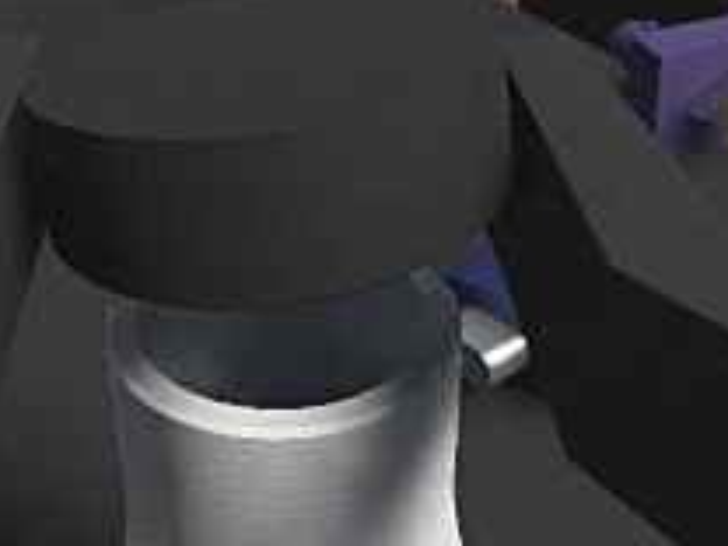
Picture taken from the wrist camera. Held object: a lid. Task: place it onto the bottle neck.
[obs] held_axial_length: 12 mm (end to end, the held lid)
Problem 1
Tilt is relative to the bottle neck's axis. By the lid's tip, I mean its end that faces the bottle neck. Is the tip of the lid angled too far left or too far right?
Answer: Too far right
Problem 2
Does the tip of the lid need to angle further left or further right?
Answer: Further left
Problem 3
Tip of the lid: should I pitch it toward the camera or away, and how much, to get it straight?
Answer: Away, 5°
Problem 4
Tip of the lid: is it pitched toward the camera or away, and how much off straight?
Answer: Toward, 5°
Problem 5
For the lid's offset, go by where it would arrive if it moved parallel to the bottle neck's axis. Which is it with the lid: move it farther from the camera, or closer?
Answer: Move it farther from the camera, 4 mm.
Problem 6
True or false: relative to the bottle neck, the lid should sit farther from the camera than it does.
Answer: True
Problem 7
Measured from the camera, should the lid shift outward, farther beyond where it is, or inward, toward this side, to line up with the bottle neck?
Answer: Outward
